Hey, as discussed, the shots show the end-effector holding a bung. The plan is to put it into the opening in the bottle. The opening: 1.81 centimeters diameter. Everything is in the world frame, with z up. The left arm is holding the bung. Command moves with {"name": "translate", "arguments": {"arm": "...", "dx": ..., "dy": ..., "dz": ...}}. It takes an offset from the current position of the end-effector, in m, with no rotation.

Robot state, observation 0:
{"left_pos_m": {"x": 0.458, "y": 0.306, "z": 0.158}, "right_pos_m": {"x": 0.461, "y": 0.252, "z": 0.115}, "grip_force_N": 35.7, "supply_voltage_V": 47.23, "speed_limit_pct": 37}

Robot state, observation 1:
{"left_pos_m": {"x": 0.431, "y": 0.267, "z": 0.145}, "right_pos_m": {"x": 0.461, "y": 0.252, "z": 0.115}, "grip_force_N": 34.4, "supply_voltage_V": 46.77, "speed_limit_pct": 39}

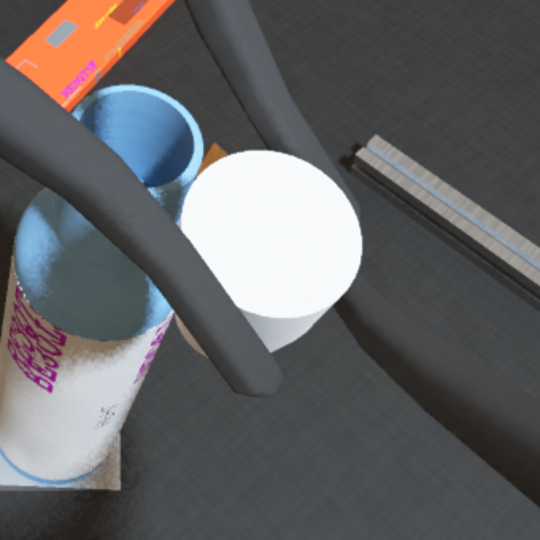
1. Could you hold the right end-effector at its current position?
{"name": "translate", "arguments": {"arm": "right", "dx": 0.000, "dy": 0.000, "dz": 0.000}}
